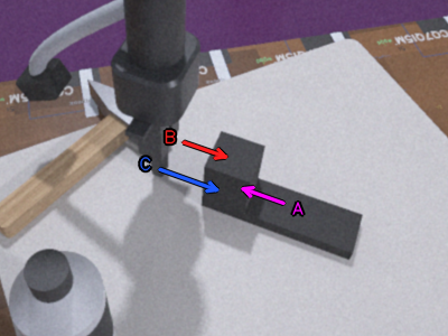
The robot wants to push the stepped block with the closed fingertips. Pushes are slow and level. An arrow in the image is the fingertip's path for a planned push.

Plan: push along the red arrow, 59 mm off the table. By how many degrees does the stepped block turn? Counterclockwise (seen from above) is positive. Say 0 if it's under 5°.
0
